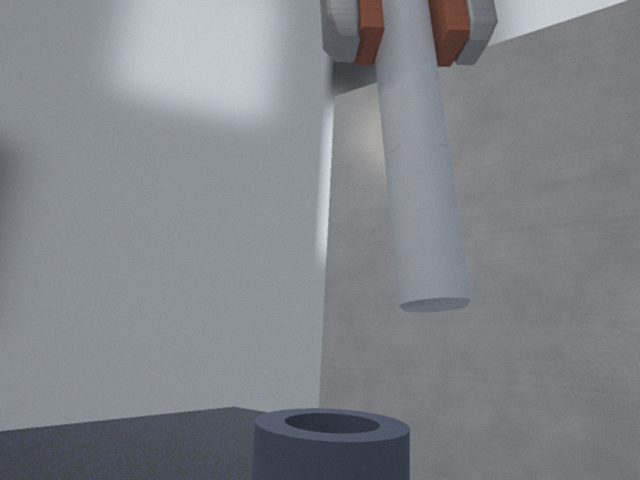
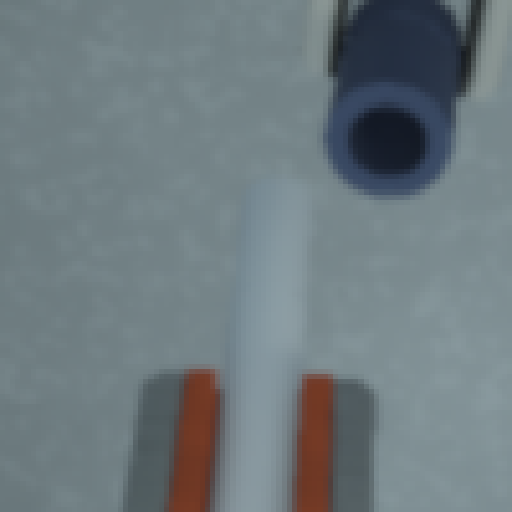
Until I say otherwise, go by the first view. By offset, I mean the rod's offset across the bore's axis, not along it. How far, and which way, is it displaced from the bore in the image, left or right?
8.6 mm right

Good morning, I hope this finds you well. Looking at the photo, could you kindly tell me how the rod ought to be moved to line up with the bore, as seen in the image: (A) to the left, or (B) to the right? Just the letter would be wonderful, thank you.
A

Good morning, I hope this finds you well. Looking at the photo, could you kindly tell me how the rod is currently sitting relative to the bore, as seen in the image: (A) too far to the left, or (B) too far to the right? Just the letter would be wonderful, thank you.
B

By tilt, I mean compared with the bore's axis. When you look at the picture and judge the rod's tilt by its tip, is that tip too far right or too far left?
The tip is too far right.

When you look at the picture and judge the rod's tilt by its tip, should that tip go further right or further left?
The tip should go further left.

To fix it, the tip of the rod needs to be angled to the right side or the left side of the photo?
It needs to be angled to the left side.

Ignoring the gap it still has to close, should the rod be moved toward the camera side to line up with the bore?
Yes

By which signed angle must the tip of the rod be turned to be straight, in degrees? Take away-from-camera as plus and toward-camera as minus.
+5°

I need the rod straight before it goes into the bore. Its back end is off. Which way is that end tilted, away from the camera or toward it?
Away from the camera.

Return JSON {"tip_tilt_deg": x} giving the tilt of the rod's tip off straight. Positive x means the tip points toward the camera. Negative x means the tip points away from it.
{"tip_tilt_deg": 5}
